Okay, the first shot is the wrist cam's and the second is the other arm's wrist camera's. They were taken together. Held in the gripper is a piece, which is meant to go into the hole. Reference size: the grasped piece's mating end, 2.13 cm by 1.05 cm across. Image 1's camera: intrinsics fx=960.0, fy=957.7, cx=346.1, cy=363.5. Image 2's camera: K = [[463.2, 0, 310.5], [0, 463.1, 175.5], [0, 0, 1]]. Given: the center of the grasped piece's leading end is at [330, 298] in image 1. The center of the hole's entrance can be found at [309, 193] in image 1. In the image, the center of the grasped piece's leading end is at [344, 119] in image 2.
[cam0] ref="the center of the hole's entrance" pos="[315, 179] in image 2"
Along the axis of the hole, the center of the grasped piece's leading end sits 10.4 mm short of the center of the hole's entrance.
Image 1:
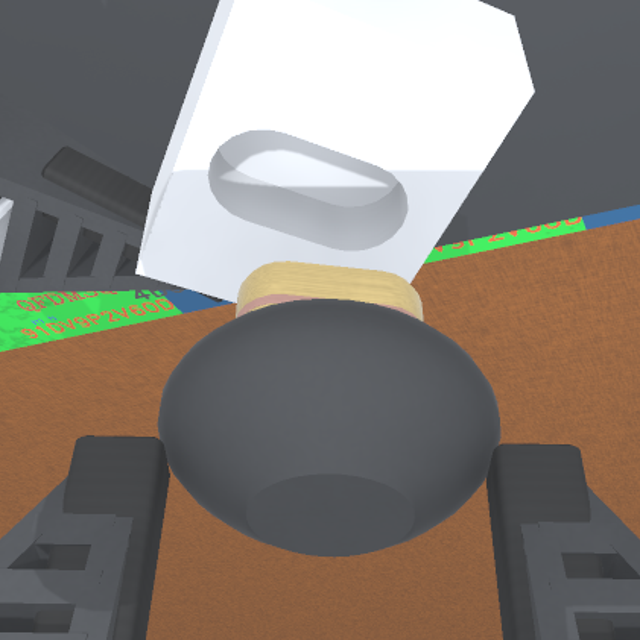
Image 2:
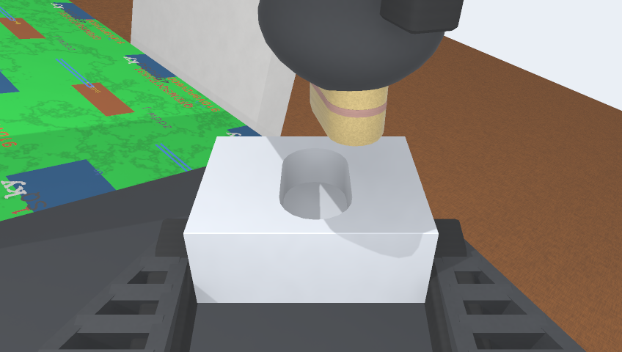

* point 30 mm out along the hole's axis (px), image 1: [305, 383]
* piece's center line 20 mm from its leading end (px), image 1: [330, 432]
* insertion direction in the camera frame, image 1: [-0.01, -0.73, 0.68]
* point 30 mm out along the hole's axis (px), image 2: [316, 23]
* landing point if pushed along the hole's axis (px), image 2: [342, 166]
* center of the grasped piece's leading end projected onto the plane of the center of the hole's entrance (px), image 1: [330, 240]
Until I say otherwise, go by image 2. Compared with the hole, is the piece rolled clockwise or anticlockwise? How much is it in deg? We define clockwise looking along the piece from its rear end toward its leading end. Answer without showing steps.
15° anticlockwise
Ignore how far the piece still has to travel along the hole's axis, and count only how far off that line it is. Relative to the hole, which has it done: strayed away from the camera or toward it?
away
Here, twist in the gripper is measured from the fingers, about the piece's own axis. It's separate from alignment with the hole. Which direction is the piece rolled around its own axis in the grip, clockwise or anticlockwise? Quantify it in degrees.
7° clockwise
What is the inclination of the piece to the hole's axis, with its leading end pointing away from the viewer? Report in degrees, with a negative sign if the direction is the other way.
0
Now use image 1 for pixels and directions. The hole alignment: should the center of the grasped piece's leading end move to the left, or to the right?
left
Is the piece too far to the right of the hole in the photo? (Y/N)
Y
